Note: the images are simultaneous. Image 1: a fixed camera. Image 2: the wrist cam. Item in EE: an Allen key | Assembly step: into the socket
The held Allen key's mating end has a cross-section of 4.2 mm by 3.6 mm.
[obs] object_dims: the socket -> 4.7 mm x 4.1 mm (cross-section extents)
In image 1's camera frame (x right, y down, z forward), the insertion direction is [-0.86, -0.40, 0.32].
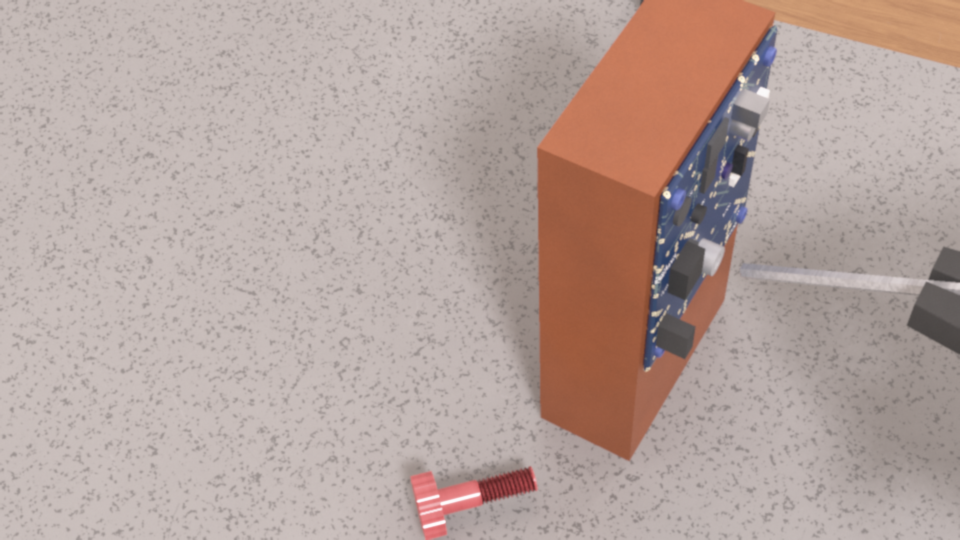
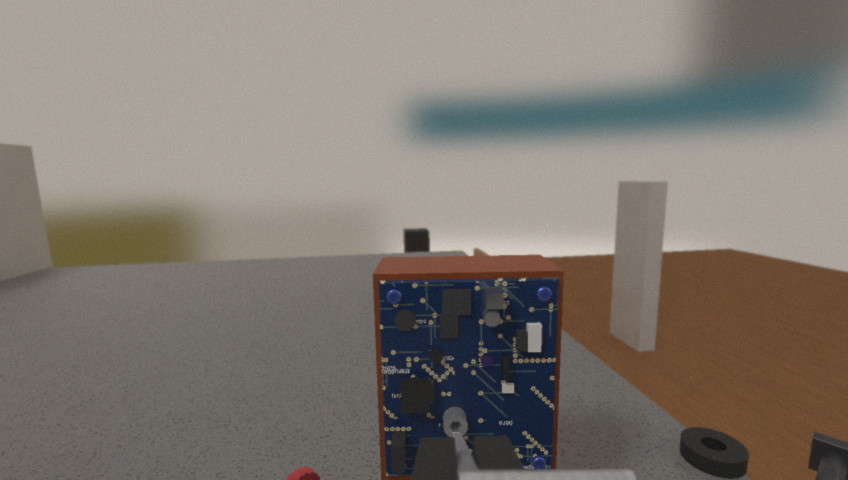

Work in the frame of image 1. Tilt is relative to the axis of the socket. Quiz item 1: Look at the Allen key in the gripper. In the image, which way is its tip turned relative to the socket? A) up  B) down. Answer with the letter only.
B
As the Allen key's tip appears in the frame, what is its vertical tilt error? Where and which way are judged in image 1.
Tip tilted down
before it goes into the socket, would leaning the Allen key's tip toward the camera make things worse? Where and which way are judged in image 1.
no
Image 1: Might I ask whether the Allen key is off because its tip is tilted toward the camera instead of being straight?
No
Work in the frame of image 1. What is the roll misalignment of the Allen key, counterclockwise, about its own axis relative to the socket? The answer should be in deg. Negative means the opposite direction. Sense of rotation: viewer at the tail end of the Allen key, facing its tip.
0
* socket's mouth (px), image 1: (717, 261)
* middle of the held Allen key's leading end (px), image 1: (743, 270)
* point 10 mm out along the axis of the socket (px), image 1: (752, 276)
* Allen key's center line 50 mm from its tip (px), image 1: (917, 287)
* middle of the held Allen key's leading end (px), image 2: (457, 438)
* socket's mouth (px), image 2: (455, 427)
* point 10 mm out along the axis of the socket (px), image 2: (457, 445)
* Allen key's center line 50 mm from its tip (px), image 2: (464, 460)
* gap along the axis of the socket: 7.3 mm
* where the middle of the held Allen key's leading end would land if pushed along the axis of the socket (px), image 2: (455, 425)
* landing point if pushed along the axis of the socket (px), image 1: (718, 259)
